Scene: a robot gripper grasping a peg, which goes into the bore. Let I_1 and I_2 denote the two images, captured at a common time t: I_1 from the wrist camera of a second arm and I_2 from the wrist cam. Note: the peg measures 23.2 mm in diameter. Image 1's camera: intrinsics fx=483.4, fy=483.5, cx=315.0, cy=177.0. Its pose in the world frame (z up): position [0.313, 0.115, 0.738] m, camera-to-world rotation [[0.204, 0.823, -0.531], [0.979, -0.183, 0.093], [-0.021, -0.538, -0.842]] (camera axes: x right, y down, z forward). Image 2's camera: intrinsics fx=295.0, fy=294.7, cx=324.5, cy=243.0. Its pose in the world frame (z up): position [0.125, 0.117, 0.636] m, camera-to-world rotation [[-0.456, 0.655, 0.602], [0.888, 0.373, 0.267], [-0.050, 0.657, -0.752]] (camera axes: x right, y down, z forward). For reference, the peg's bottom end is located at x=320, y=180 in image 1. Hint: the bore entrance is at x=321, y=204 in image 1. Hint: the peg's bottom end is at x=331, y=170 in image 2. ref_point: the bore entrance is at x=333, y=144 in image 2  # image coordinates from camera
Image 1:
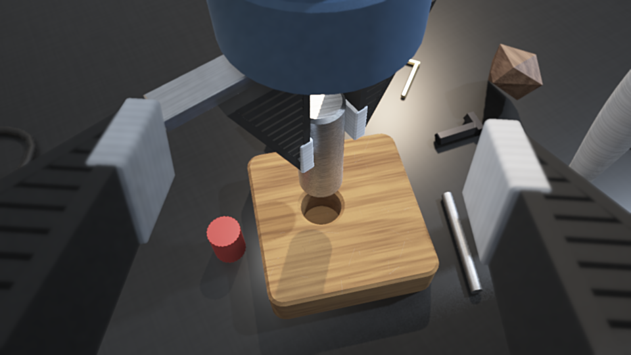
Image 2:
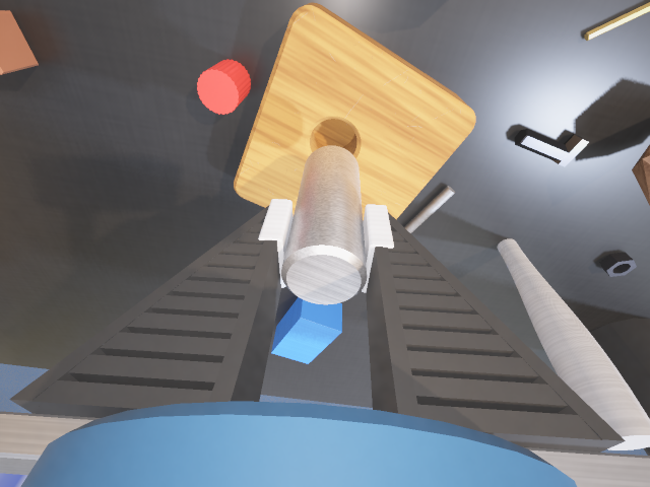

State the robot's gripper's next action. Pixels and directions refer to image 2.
It's lined up and straight, so slide it straight in.
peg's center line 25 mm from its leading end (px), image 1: x=320, y=152
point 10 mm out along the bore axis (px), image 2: x=332, y=153
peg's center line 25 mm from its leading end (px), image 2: x=329, y=202
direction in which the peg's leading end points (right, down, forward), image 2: [0.05, -0.66, 0.75]
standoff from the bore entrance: 27 mm
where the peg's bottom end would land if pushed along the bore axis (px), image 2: x=333, y=144
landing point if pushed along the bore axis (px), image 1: x=321, y=204
